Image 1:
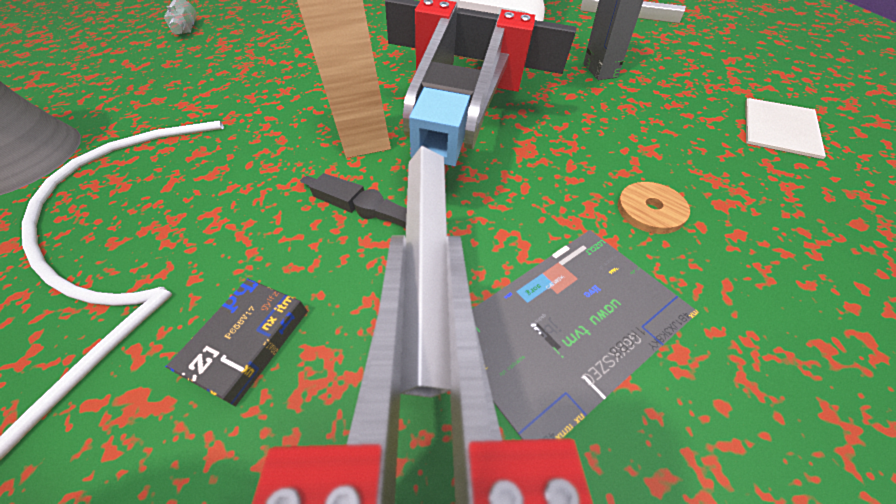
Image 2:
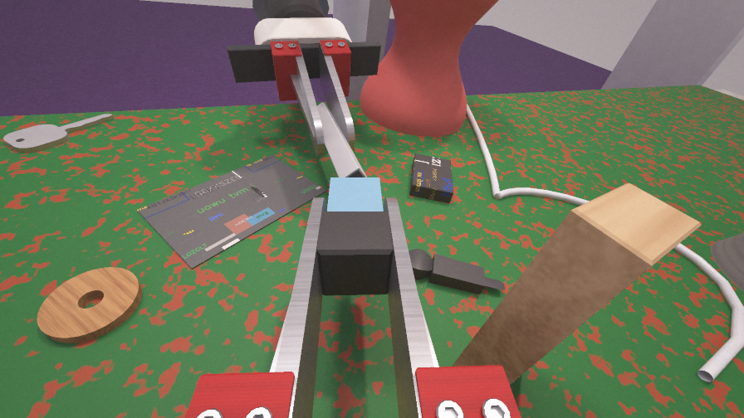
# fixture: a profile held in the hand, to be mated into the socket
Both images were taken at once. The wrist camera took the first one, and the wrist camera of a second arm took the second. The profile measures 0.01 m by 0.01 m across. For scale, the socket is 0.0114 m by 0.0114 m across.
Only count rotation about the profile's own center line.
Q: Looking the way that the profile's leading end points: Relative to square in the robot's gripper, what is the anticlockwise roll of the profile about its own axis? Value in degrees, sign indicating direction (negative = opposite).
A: -32
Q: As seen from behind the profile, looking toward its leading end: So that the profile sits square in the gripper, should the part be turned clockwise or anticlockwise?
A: anticlockwise
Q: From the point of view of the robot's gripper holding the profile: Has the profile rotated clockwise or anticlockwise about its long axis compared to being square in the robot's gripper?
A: clockwise
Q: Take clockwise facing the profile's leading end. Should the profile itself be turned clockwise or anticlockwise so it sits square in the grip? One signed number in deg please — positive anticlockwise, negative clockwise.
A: -32
